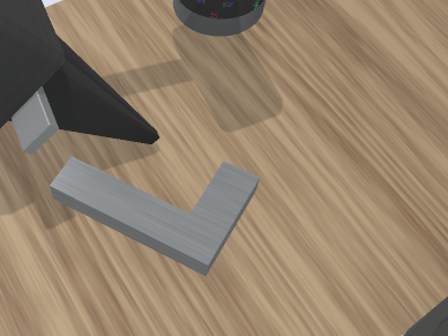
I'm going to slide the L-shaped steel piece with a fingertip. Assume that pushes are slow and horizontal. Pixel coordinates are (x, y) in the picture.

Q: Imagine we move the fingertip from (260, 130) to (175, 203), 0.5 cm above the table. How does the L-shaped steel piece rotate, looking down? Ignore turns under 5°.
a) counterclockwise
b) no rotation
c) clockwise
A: b
